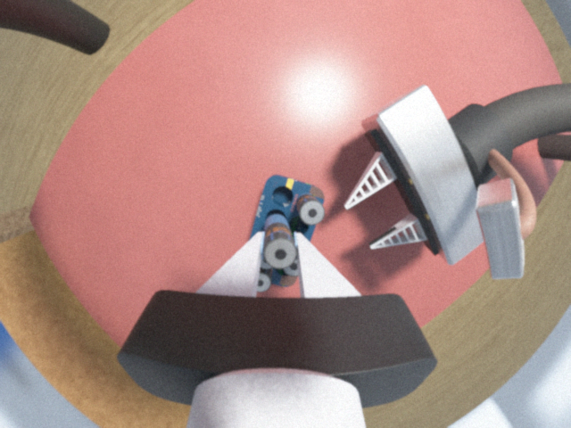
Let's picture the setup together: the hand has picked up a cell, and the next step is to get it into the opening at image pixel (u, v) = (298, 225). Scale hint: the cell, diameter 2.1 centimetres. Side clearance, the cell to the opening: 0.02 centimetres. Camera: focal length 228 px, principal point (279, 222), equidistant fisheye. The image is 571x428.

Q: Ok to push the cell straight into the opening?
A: Not yet. Tilt the cell's back end 3 degrees left, pivoting on its leading end. Move the cell 22.8 mm right and 7.5 mm down in the image. Then push it straight in.
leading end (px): (276, 225)
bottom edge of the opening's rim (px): (298, 235)
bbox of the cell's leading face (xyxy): [264, 214, 287, 236]
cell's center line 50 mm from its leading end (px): (279, 243)
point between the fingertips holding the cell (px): (279, 239)
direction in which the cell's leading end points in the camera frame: [-0.05, -0.24, 0.97]
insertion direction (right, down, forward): [0.00, -0.25, 0.97]
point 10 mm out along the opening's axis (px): (299, 228)
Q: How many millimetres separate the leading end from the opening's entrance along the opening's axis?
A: Hard to tell from this far: probably 13 to 38 mm. A closer look would help.
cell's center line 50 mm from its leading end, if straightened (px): (275, 244)
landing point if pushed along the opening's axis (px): (276, 218)
